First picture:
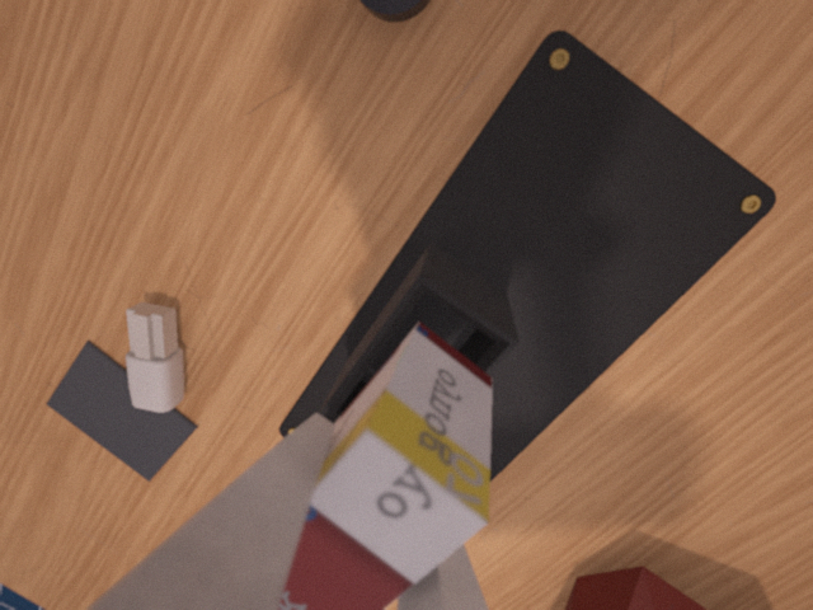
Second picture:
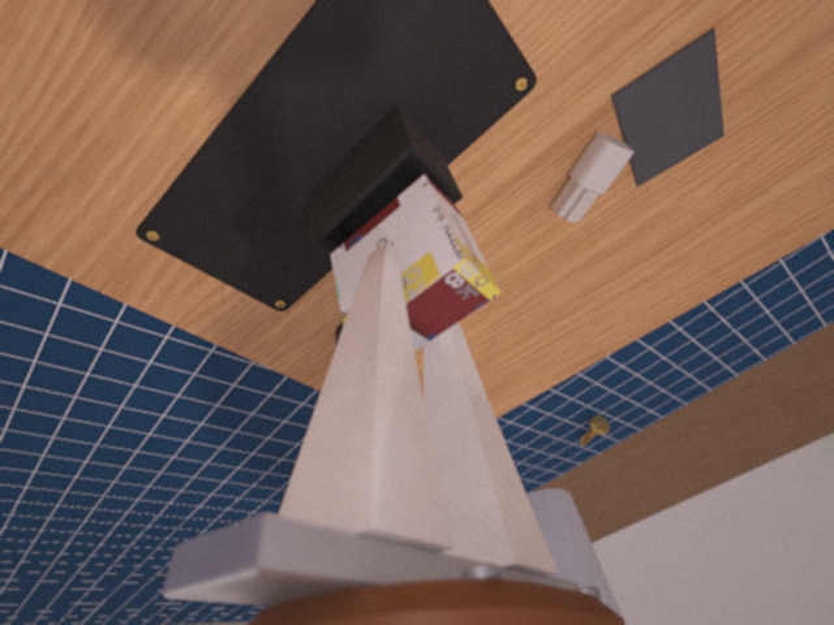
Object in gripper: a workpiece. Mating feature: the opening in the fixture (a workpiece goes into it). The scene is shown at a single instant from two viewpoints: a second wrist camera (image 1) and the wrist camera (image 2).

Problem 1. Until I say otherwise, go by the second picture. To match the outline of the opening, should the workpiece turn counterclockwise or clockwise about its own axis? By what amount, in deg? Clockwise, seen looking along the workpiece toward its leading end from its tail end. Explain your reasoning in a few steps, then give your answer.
Across its leading end, its midline runs from (350, 267) to (442, 192)
Matched to the opening, that would run from (352, 268) to (440, 191)
So it's rolled about 2° clockwise
Answer: Counterclockwise, 2 degrees

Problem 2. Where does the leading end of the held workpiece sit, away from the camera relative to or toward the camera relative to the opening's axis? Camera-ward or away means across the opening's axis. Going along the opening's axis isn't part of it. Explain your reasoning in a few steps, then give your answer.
The second picture: leading end at (394, 231), opening at (386, 220)
The first picture: leading end at (399, 411), opening at (409, 383)
Let g be the gap along the axis, d the offset away from the second picture's camera, and s the offset to the right in the second picture
s ≈ 1.6 mm
In the second picture it looks 4.1 mm out along the axis: 0.56 g + 0.83 d - 0.01 s = 4.1
In the first picture it looks 6.2 mm out along the axis: 0.53 g - 0.69 d + 0.5 s = 6.2
Solving: g = 8.9 mm, d = -1.0 mm
Answer: Toward

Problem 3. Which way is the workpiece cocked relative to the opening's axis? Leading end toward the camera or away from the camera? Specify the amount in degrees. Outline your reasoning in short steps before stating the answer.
If it were straight, the workpiece would be seen about 36° from end-on
It's seen about 40° from end-on
Its tail end leans 40 - 36 = 4° away from the camera, so its leading end points toward the camera
Answer: Toward, 4 degrees

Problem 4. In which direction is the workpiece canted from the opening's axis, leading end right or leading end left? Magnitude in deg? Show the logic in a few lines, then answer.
Leading end at (394, 231)
30 mm back along its center line: (417, 301)
If it were straight, that would be at (411, 297)
The difference has a component of 5.0 px right
At about 3.77 px/mm, that's 5.0 / 3.77 = 1.3 mm
Its tail end leans asin(1.3 / 30) = 2° that way, so its leading end points left
Answer: Left, 2 degrees

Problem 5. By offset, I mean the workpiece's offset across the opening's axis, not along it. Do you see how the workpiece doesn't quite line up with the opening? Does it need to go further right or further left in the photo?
It needs to go further left.

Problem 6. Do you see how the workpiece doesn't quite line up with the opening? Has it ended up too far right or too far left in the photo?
It's ended up too far right.
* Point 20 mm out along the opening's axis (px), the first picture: (396, 439)
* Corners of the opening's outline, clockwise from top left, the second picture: (324, 241), (410, 160), (449, 198), (365, 270)
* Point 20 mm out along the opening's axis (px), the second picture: (395, 258)
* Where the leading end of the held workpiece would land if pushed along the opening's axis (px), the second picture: (390, 216)
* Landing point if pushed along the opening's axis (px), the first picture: (405, 389)

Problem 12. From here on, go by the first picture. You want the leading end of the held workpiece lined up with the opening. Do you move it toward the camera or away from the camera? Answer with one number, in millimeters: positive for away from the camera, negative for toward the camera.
-1.8

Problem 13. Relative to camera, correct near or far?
Near

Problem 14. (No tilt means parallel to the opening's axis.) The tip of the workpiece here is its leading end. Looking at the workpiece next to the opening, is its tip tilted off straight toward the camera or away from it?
Its tip is tilted off away from the camera.

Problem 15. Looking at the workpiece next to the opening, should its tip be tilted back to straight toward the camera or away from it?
Its tip should be tilted back toward the camera.
